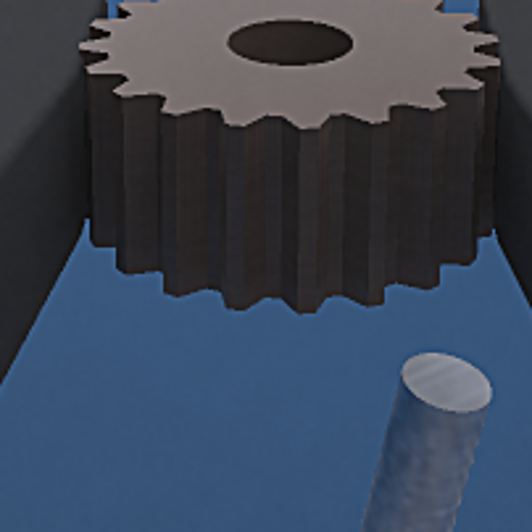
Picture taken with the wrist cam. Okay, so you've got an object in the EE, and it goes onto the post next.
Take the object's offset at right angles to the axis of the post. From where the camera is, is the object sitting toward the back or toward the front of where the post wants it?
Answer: back

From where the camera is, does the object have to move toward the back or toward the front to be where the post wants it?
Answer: front

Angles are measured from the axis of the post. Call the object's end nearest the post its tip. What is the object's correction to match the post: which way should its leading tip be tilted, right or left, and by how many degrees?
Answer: Left, 11 degrees

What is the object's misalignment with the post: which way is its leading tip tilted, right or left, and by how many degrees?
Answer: Right, 11 degrees

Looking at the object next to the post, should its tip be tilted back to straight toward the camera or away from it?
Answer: Its tip should be tilted back away from the camera.

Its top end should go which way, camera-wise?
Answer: Toward the camera.

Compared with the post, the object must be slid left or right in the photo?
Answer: Right

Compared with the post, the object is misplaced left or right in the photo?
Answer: Left

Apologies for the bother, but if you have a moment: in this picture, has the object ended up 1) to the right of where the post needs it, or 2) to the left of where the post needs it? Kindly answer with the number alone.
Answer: 2
